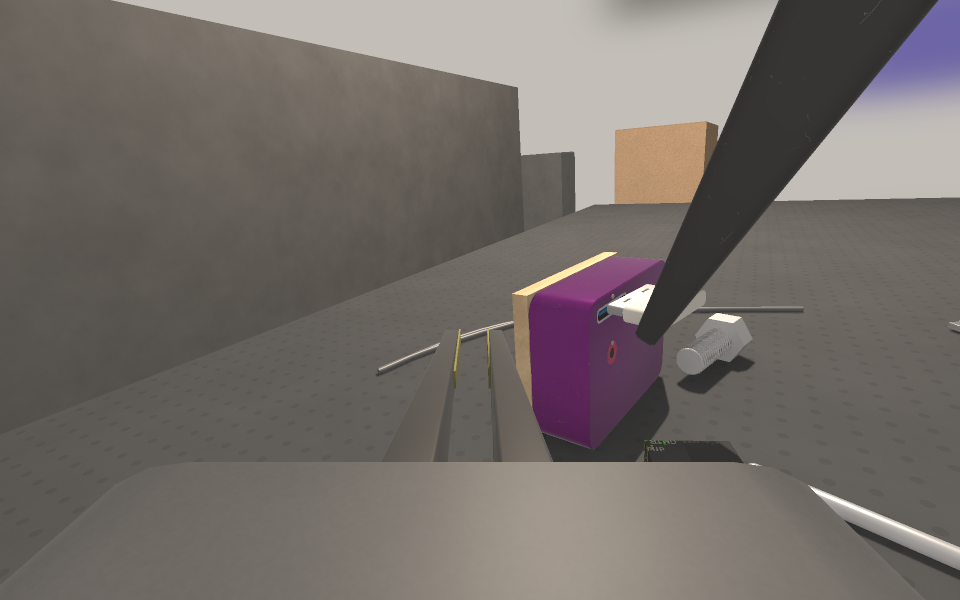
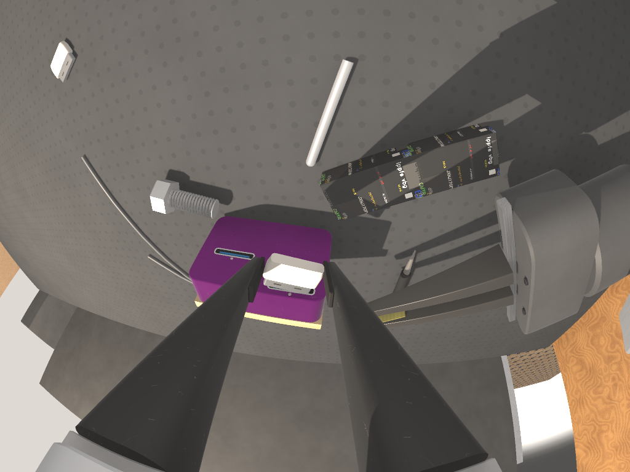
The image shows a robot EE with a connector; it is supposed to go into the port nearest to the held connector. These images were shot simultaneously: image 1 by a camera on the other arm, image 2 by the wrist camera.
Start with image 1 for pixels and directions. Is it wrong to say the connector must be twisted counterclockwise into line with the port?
Yes

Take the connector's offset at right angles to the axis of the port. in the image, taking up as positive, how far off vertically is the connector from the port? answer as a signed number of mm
+5 mm

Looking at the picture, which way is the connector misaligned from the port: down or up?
Up

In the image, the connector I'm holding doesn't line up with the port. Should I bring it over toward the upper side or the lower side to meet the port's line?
lower

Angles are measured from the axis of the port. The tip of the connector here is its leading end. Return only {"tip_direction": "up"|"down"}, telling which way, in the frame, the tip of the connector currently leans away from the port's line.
{"tip_direction": "up"}

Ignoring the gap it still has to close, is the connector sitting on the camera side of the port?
No

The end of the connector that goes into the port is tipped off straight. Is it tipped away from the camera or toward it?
away

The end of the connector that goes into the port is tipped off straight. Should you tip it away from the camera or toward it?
toward
